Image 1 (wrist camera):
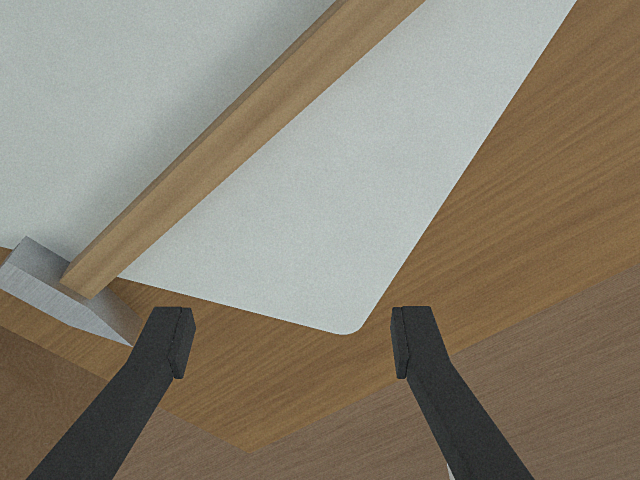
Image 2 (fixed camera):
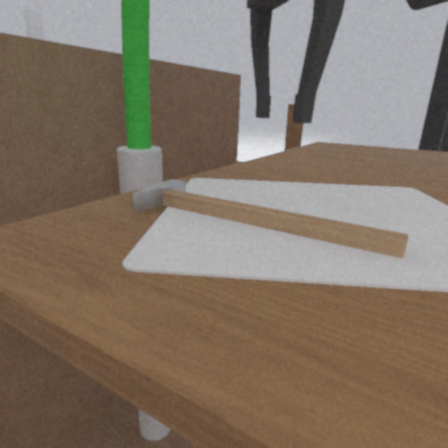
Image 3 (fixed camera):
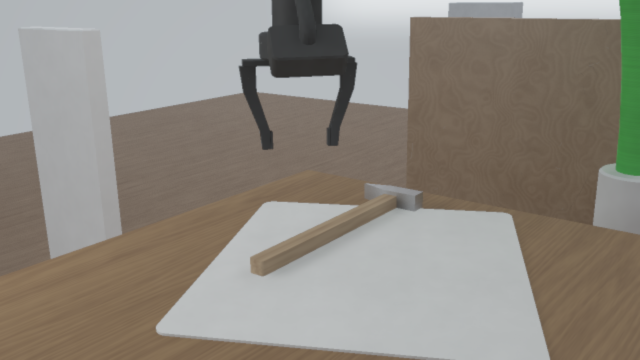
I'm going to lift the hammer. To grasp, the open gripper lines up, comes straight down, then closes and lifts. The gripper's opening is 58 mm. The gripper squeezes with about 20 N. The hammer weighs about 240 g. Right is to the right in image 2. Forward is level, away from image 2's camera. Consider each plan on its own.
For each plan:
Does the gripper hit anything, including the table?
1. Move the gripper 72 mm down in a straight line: No
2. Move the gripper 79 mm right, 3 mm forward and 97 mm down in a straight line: Yes
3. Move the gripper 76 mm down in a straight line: No
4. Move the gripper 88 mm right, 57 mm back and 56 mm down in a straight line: No
